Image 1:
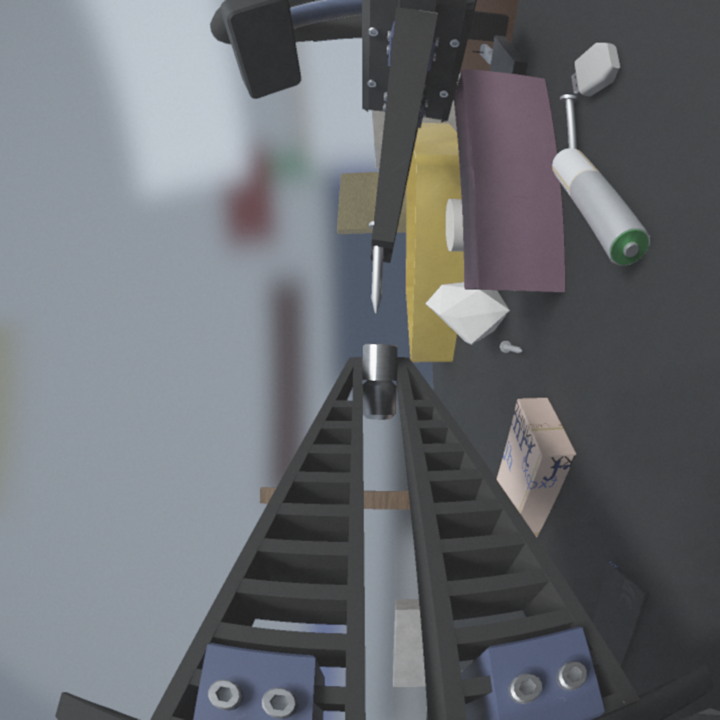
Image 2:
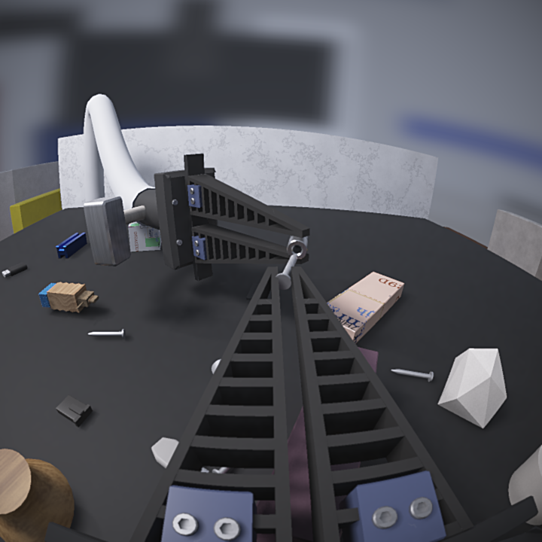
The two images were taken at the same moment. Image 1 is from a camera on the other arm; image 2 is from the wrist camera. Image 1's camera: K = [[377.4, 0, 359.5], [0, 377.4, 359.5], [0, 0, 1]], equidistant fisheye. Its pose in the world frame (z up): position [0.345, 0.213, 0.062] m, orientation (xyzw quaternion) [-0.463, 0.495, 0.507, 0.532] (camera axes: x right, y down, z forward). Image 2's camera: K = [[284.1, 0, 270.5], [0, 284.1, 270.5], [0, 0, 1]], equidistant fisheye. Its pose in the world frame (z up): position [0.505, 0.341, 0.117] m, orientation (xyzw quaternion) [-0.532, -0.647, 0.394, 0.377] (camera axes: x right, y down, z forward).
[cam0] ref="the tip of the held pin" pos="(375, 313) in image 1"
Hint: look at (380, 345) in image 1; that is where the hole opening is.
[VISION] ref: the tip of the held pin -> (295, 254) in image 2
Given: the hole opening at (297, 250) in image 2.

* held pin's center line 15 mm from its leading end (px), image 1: (377, 269)
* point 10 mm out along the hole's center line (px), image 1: (381, 315)
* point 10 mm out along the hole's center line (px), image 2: (295, 256)
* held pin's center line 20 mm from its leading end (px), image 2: (287, 271)
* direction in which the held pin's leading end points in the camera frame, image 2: [0.25, -0.43, 0.87]
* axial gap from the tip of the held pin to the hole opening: 11 mm
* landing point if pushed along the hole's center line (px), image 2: (297, 247)
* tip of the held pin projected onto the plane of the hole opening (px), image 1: (375, 345)
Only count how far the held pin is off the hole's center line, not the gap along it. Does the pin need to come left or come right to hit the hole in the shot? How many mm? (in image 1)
Right, 2 mm
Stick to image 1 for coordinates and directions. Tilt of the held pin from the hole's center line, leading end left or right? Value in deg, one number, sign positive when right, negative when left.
-1.2
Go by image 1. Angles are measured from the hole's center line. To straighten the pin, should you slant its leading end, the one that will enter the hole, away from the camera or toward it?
toward
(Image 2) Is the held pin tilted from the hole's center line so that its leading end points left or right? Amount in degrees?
5.8 deg right
